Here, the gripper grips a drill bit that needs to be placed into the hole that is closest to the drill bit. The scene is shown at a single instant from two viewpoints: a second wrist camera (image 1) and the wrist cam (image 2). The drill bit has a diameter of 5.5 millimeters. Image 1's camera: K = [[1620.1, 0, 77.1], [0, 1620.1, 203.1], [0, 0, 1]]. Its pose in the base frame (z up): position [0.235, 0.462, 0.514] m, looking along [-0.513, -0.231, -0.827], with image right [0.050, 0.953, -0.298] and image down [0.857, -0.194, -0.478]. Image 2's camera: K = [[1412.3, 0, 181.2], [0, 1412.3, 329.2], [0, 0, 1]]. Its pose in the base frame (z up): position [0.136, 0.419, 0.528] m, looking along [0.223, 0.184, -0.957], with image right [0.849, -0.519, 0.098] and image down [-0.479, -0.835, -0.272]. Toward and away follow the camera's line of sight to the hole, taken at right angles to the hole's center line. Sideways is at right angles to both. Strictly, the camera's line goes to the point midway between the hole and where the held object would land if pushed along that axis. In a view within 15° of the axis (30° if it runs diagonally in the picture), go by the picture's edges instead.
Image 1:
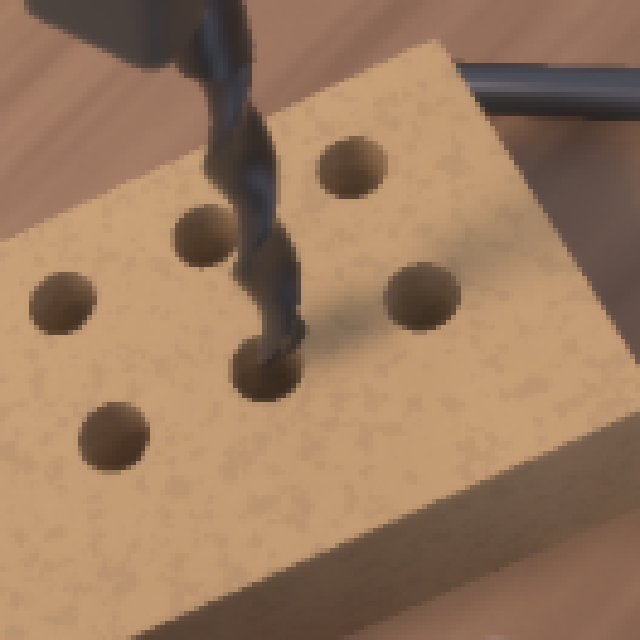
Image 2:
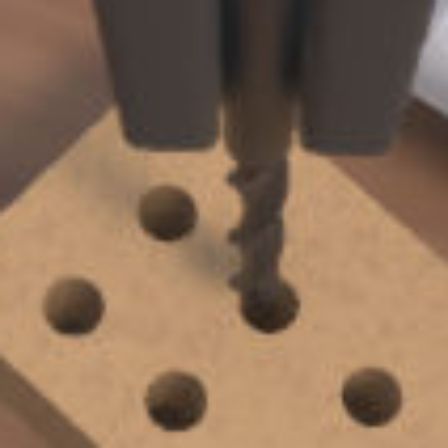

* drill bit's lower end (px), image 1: [282, 343]
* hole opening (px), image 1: [266, 367]
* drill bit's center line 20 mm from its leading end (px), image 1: [248, 203]
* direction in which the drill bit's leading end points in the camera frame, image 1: [0.22, 0.58, 0.78]
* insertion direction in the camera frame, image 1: [0.30, 0.48, 0.83]
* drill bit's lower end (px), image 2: [253, 288]
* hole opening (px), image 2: [268, 303]
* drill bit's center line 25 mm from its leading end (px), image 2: [256, 196]
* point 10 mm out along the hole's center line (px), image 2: [285, 274]
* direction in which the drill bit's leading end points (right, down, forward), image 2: [0.04, 0.28, 0.96]
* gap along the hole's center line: 1.9 mm
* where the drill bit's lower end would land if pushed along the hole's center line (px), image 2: [251, 293]
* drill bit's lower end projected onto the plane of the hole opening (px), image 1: [286, 352]
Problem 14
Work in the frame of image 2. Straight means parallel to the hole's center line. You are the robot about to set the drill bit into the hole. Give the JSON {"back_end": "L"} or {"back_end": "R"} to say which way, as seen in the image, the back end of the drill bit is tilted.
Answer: {"back_end": "L"}
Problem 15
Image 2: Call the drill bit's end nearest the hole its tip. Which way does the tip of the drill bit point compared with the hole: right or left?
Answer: Right
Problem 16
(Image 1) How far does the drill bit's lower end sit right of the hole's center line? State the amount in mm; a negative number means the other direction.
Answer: +2.1
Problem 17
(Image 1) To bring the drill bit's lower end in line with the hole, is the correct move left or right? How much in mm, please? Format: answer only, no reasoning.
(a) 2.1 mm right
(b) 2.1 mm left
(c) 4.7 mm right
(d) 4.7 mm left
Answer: b
